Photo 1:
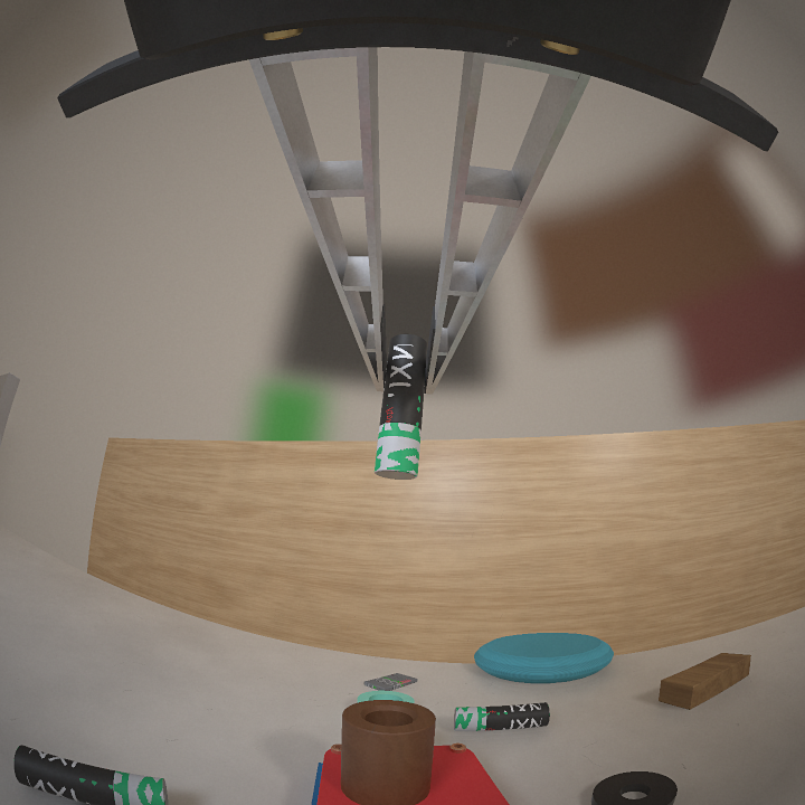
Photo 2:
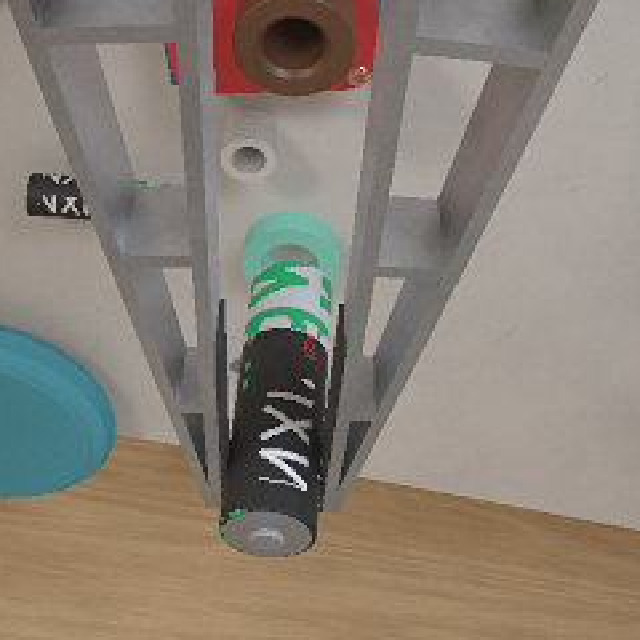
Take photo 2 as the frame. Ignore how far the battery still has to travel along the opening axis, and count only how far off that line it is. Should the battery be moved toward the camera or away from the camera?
toward the camera
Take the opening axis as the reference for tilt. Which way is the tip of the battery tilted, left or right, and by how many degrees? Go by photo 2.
Right, 2 degrees
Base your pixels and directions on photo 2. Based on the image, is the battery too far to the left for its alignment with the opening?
No
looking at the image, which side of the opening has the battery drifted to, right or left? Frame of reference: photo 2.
right
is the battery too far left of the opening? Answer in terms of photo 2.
no
